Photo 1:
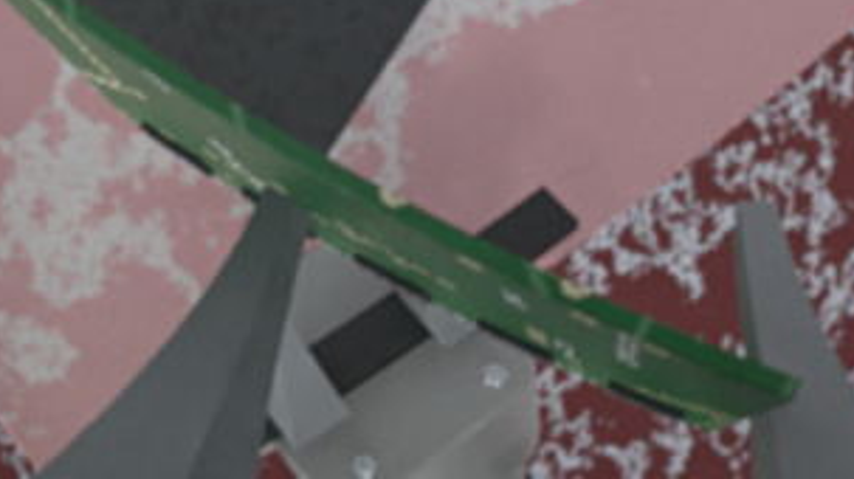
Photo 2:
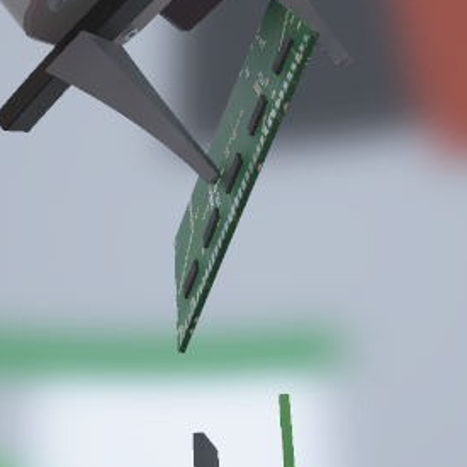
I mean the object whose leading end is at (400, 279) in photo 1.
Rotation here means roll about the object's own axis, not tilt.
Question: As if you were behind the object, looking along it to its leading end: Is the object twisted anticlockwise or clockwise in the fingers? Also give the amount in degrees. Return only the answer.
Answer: 25° clockwise
